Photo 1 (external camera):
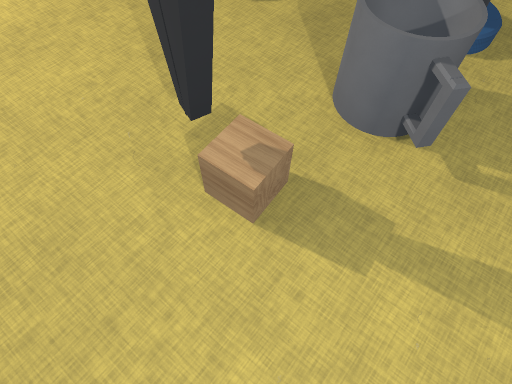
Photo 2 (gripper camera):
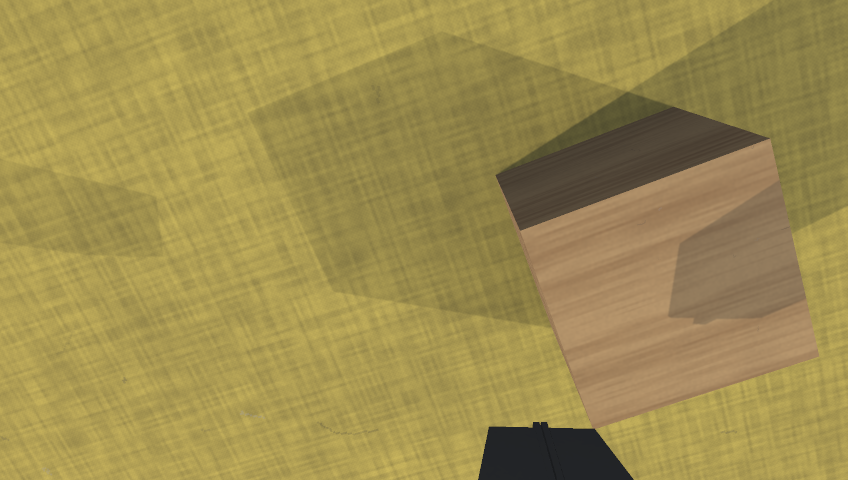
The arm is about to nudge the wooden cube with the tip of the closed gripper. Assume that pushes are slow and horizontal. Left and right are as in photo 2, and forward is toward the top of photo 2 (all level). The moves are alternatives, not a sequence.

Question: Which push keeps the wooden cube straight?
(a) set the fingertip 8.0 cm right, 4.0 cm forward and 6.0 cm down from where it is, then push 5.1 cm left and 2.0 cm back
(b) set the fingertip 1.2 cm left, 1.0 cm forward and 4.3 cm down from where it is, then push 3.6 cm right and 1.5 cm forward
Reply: (a)

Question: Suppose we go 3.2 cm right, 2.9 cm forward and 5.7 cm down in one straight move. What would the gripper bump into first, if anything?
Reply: The wooden cube

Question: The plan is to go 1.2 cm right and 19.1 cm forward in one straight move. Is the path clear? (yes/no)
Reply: no
